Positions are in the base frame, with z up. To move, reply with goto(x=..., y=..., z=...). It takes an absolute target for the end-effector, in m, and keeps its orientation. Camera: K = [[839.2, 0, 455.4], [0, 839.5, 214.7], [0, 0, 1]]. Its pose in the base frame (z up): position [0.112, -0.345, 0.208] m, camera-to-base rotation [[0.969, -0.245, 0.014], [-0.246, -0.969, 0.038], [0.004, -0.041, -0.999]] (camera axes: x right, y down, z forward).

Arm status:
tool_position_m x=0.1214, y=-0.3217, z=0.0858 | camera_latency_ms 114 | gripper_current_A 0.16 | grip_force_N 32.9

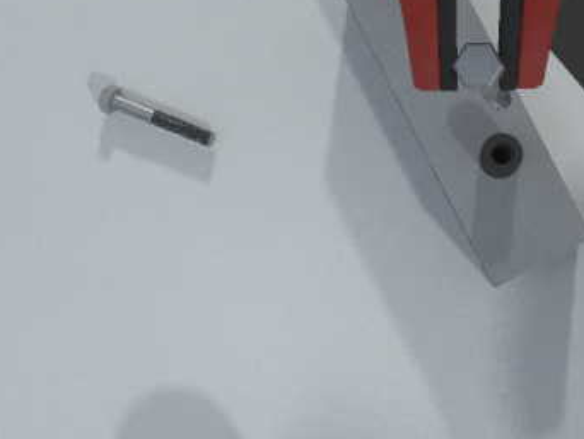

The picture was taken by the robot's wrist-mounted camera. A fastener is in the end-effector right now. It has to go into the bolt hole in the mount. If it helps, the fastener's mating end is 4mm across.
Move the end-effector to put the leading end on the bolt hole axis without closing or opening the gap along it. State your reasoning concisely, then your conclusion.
Now at x=0.1214, y=-0.3217, z=0.0858
Move by x=0.0010, y=-0.0057, z=0.0000
x: 0.1214 + 0.0010 = 0.1224
y: -0.3217 - 0.0057 = -0.3274
z: 0.0858 + 0.0000 = 0.0858
Final answer: goto(x=0.1224, y=-0.3274, z=0.0858)
